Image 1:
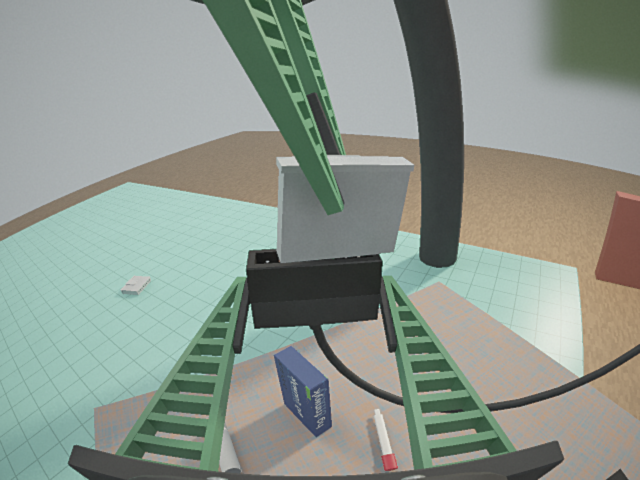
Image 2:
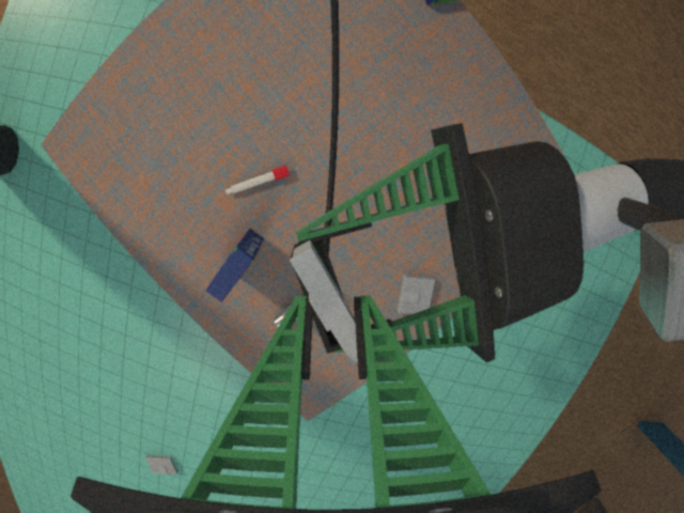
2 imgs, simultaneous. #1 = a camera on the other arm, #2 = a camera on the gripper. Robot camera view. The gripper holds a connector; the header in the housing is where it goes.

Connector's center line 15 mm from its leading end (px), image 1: [342, 208]
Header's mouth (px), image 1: [313, 254]
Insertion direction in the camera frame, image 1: [0.02, 0.89, 0.45]
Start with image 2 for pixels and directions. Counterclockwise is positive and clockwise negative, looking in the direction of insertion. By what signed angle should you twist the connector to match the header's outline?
-10.3°
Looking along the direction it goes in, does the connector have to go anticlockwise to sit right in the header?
No
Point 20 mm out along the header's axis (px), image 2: [325, 325]
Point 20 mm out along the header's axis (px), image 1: [312, 195]
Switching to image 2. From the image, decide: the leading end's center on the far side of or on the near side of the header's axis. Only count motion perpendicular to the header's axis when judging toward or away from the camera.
Near side
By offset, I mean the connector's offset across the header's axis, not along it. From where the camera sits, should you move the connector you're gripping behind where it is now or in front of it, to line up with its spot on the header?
Behind
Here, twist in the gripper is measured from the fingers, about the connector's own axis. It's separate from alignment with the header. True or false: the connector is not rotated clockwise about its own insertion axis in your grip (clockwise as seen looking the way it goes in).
True
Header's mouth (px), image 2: [324, 304]
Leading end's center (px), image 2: [326, 286]
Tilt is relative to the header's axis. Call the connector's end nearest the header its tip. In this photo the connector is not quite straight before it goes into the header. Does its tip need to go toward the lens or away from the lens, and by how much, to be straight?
Toward the lens, 6.0°
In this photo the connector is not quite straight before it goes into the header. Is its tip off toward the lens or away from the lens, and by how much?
Away from the lens, 6.0°
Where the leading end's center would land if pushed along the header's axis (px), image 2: [326, 285]
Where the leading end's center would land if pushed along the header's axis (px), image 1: [336, 258]
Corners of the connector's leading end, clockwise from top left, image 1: [276, 251], [385, 242], [393, 252], [280, 263]
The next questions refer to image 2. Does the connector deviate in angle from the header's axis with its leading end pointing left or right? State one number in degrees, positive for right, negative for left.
-2.7
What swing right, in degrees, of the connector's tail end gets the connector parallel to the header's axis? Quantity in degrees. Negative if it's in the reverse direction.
-2.7
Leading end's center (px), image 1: [336, 252]
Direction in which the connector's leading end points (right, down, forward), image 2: [-0.09, -0.14, 0.99]
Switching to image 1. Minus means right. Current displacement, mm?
-7.4 mm
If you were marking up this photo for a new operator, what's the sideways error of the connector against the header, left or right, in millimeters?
Right, 7.4 mm
